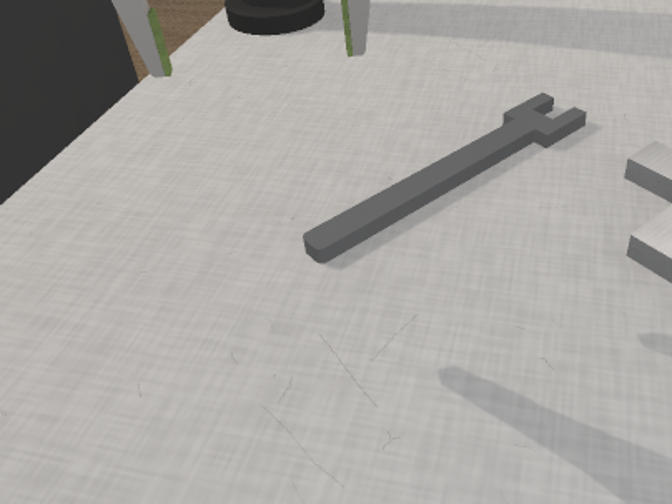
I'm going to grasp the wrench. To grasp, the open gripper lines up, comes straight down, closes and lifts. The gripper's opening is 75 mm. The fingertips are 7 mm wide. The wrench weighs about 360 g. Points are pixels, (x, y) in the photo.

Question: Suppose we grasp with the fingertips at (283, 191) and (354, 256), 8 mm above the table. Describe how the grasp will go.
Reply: It swings in the fingers, since they grip too far from its center of mass.
